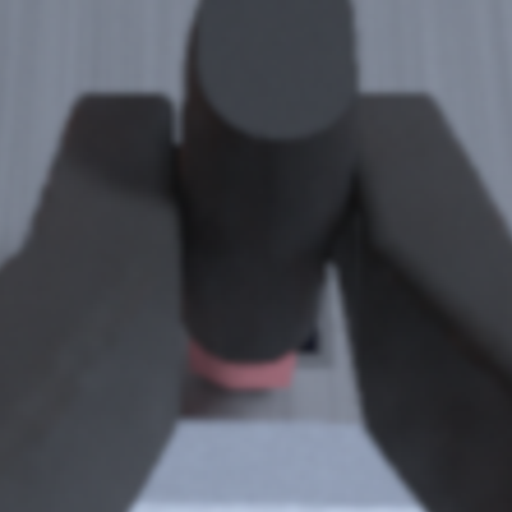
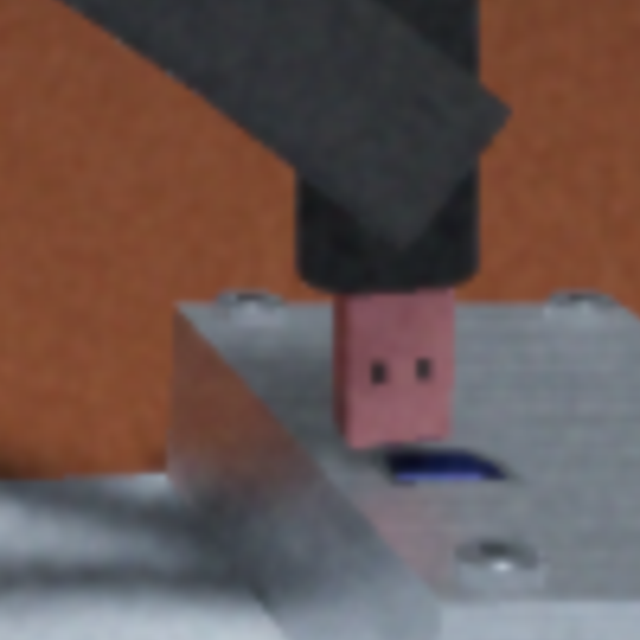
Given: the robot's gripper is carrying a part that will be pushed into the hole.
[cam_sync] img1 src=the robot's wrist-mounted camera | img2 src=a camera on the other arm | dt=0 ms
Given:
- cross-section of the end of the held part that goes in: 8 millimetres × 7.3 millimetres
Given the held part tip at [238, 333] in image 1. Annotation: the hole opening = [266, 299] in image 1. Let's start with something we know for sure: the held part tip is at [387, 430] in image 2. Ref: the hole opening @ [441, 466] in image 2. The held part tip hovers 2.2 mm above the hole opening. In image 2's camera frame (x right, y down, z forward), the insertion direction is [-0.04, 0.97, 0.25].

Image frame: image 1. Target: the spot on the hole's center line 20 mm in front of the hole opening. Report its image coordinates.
[277, 167]

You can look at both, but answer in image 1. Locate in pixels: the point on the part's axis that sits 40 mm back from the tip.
[271, 81]

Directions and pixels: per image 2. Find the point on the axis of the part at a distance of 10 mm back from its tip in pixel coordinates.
[387, 303]

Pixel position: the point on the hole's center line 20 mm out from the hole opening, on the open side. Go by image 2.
[460, 208]

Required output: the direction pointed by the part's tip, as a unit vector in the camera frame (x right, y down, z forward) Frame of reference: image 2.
[0.03, 0.96, 0.28]

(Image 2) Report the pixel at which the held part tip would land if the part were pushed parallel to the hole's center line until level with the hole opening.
[386, 458]

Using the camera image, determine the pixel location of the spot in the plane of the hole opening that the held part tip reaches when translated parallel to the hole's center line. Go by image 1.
[237, 346]

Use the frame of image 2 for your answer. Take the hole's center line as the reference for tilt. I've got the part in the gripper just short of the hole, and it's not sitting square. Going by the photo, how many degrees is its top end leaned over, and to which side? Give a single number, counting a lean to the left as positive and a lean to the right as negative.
4°

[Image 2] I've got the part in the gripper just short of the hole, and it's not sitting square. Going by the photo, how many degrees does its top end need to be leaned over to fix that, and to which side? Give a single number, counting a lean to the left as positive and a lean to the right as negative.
-4°

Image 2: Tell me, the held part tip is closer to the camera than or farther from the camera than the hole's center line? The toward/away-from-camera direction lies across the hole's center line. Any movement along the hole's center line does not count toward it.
farther

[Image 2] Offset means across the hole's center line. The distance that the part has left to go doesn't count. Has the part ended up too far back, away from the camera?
Yes

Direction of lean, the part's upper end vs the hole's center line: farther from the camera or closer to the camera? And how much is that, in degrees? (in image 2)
closer, 2 deg

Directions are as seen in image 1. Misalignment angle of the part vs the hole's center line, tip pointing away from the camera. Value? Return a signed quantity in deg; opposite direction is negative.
4

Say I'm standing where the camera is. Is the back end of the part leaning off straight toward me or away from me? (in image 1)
Toward
